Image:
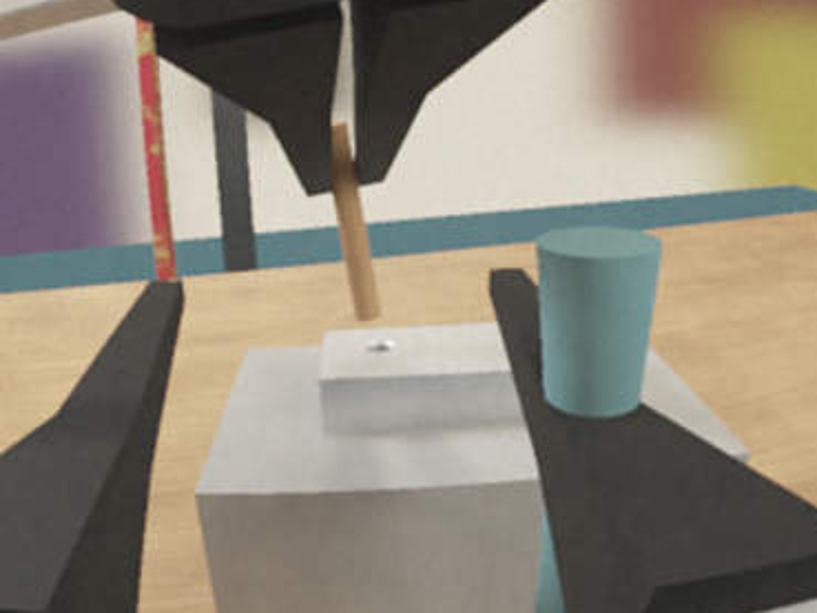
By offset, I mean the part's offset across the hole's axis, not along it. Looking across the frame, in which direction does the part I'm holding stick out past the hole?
To the left.
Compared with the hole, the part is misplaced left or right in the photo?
Left
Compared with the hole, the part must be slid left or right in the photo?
Right
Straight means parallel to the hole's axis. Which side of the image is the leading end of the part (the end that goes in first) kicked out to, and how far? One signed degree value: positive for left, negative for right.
-7°
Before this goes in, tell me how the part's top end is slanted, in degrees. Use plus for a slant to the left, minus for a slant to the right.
+7°
